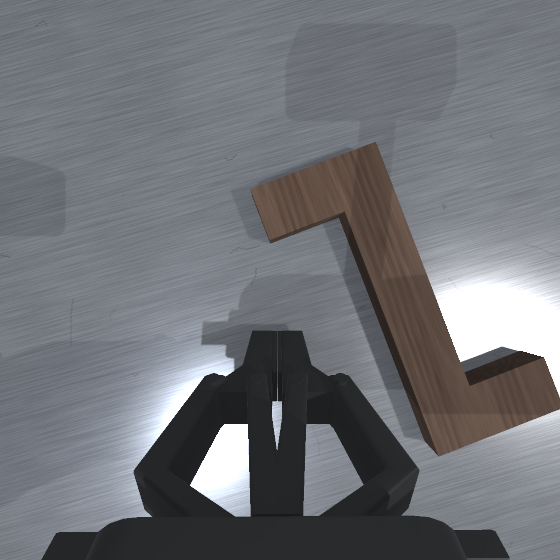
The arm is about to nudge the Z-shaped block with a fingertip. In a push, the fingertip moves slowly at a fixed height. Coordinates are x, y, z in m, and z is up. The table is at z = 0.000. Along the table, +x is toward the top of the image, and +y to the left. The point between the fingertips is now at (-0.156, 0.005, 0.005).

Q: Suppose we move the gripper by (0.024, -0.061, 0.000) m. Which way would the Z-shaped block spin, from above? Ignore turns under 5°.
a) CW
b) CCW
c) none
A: c

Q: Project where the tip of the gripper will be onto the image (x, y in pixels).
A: (412, 291)

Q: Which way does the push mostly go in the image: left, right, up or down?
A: right

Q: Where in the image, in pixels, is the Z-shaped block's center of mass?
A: (401, 297)

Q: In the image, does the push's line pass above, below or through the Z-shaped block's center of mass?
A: Through it

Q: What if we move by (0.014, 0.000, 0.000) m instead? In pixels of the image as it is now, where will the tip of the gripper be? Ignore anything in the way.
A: (277, 312)

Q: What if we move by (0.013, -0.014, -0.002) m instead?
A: (307, 315)

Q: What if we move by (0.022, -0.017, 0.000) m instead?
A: (314, 296)

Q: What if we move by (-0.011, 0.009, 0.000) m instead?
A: (256, 369)

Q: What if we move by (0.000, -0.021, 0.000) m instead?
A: (324, 343)
